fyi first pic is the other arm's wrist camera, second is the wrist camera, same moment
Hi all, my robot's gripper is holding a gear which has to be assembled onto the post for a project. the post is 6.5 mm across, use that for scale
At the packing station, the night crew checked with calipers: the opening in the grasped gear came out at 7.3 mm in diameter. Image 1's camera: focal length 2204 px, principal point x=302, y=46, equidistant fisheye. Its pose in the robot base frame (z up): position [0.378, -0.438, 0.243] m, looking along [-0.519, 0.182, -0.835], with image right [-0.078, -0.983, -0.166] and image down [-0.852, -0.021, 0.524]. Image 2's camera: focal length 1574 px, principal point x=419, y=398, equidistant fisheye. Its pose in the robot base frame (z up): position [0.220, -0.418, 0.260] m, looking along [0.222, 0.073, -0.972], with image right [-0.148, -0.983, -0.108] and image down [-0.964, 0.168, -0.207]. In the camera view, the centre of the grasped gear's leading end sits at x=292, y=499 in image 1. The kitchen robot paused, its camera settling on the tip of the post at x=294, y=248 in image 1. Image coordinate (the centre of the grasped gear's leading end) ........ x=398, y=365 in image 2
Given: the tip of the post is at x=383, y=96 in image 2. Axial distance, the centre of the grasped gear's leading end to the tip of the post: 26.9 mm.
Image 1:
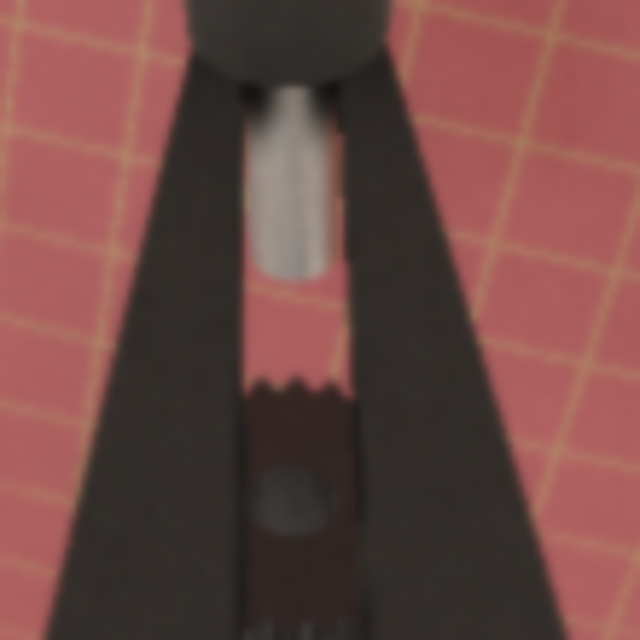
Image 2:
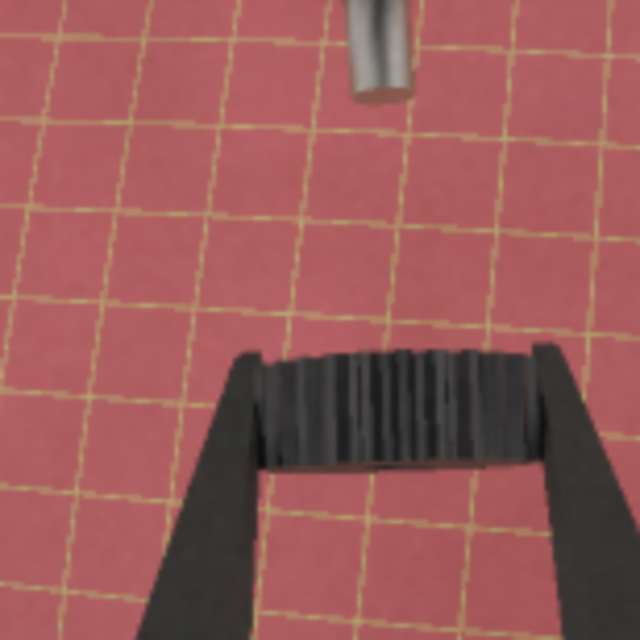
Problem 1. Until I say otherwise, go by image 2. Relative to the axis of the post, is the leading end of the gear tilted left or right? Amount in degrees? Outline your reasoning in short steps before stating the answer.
Leading end at x=398, y=365
10 mm back along its center line: x=401, y=471
If it were straight, that would be at x=406, y=471
The difference has a component of 4.8 px left
At about 10.65 px/mm, that's 4.8 / 10.65 = 0.5 mm
Its tail end leans asin(0.5 / 10) = 3° that way, so its leading end points right
Final answer: Right, 3 degrees
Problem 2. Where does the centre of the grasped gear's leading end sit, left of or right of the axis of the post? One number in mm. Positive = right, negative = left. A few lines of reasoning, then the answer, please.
Leading end at x=398, y=365, post at x=383, y=96
Gap along the axis ≈ 26.9 mm
Pushed straight on, it lands at x=377, y=91
Its miss has a component of 6.0 px left
Scale that way ≈ 10.25 px/mm
Offset = 6.0 / 10.25 = 0.6 mm
Final answer: -0.6
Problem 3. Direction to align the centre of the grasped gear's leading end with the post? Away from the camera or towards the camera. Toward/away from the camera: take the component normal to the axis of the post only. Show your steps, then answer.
Image 2: leading end at x=398, y=365, post at x=383, y=96
Image 1: leading end at x=292, y=499, post at x=294, y=248
Let g be the gap along the axis, d the offset away from image 2's camera, and s the offset to the right in image 2
s ≈ -0.6 mm
In image 2 it looks 25.4 mm out along the axis: 0.96 g + 0.27 d = 25.4
In image 1 it looks 20.2 mm out along the axis: 0.71 g - 0.71 d + 0.06 s = 20.2
Solving: g = 26.9 mm, d = -1.6 mm
Final answer: Away
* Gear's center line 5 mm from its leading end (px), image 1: x=290, y=537
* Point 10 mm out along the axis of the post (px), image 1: x=297, y=342
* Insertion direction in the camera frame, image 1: [-0.02, -0.77, -0.64]
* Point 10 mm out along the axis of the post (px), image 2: x=391, y=195
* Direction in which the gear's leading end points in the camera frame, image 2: [-0.03, -1.00, 0.08]
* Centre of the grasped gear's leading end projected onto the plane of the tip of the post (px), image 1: x=284, y=266
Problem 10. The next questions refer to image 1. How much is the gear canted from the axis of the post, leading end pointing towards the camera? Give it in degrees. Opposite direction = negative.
0
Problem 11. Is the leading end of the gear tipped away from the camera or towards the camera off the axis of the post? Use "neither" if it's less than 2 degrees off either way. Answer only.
neither
